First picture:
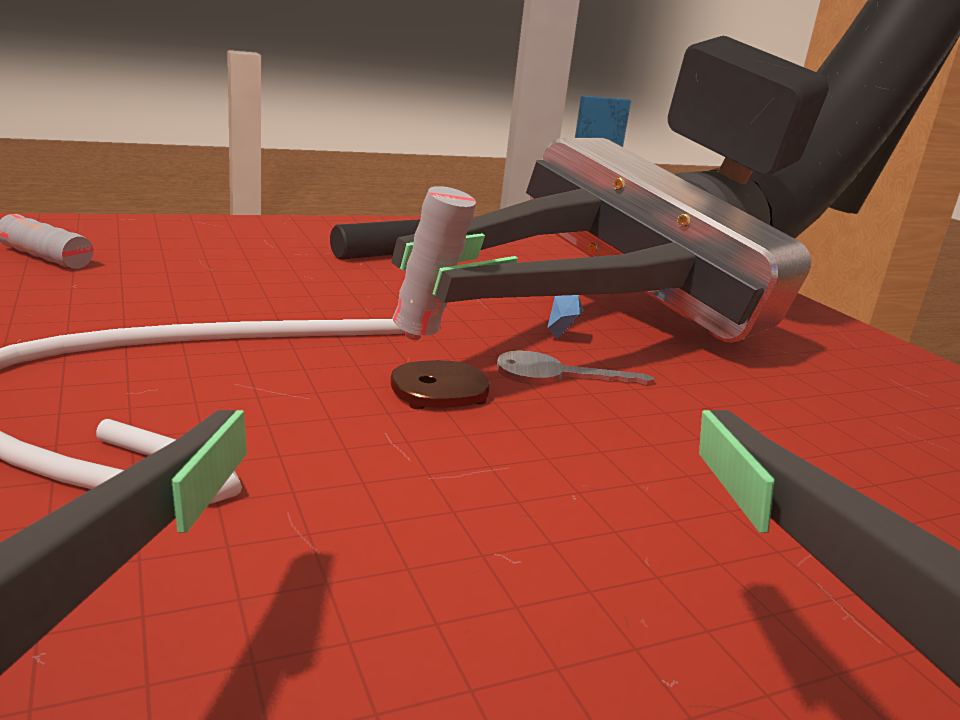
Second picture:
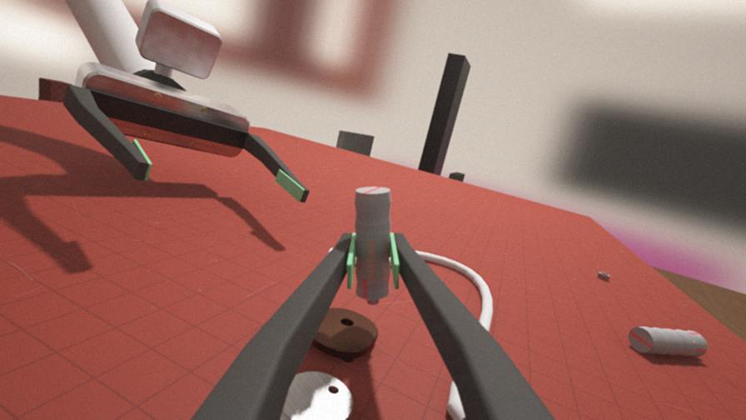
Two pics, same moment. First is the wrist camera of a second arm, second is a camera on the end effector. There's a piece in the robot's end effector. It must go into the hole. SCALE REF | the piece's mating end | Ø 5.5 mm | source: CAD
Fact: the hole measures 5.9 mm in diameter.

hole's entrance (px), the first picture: (427, 379)
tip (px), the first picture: (412, 336)
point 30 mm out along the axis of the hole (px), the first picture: (435, 293)
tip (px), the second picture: (372, 302)
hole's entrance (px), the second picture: (347, 322)
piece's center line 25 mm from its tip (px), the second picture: (372, 248)
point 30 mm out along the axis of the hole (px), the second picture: (361, 260)
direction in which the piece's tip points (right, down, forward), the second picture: [0.00, 0.97, 0.25]
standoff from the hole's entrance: 12.3 mm
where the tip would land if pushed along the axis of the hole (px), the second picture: (366, 326)
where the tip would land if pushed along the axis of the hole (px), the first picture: (409, 369)
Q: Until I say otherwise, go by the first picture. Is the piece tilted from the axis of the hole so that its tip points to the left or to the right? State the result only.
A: left
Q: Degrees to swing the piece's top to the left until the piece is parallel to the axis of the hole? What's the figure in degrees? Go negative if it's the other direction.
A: 10
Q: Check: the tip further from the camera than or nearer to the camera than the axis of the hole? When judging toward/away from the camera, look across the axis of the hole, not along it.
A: further
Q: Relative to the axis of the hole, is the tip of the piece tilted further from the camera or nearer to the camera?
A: further
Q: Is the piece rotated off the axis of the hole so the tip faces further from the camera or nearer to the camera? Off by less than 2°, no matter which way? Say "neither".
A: further
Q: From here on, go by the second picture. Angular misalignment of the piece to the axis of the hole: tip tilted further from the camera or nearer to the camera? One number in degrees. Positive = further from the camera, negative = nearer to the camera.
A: 2
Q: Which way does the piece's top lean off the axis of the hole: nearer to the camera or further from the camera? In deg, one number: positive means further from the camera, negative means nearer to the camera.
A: -2
